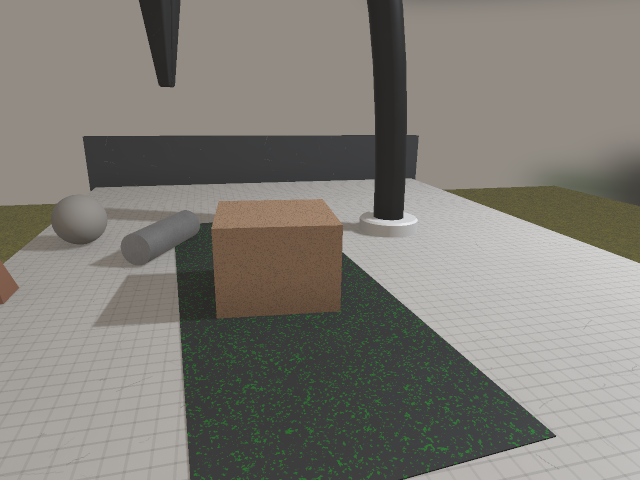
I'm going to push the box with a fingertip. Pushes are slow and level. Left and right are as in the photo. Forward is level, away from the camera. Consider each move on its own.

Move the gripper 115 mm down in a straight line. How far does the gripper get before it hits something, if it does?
All the way

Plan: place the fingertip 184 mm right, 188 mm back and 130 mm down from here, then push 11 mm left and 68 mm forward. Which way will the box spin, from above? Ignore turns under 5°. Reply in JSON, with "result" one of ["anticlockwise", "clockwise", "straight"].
{"result": "anticlockwise"}

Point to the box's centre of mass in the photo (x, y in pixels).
(275, 252)

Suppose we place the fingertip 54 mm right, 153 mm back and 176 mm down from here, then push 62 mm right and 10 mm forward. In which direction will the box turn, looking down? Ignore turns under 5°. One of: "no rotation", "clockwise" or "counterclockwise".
counterclockwise

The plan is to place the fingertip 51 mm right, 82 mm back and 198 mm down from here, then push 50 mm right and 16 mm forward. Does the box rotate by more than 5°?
Yes.

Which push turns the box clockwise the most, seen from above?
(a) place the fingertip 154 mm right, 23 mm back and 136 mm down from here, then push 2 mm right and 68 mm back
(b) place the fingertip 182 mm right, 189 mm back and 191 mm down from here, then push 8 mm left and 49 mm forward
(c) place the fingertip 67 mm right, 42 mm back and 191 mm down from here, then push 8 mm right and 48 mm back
(a)

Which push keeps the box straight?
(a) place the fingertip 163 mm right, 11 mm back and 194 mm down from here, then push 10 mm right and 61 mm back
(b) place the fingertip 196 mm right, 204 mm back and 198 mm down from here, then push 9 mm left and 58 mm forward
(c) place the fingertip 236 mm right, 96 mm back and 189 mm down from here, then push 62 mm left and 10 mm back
(c)
